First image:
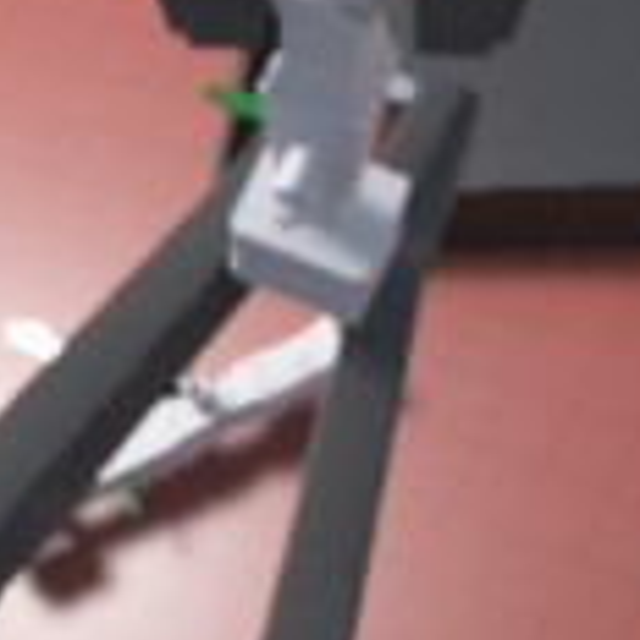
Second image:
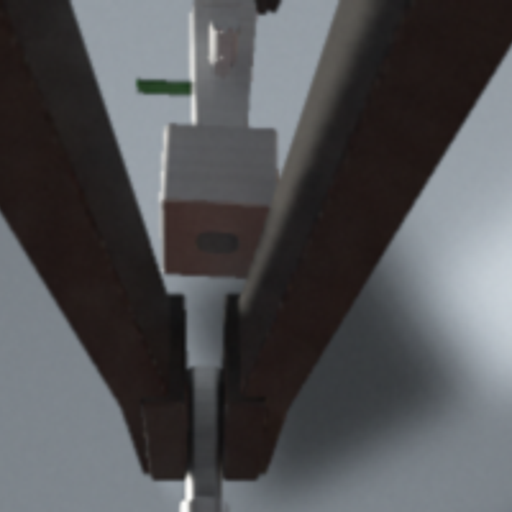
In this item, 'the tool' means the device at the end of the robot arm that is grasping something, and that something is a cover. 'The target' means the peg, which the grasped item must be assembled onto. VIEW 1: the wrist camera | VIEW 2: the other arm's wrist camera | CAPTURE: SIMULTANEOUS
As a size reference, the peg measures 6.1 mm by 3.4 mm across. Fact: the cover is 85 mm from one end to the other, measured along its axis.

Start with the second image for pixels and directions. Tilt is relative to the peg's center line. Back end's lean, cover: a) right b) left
a

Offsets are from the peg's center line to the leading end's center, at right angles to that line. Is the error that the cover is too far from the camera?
No

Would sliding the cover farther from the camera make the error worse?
No

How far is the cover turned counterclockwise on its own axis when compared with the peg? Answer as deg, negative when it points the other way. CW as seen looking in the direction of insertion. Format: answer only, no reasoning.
2

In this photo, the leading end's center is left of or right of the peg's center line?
Right

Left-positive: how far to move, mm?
2.1 mm
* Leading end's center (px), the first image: (316,254)
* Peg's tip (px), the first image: (392,84)
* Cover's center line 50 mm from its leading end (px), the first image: (330,52)
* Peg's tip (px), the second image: (204,371)
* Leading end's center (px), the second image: (217,242)
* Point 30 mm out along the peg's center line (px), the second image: (204,243)
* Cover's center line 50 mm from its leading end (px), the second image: (223,19)
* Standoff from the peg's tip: 2.0 mm
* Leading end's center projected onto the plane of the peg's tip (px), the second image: (217,253)
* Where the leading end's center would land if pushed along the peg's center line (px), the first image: (315,260)

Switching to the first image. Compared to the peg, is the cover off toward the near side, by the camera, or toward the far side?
Toward the near side, 25.3 mm.

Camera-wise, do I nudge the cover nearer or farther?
farther
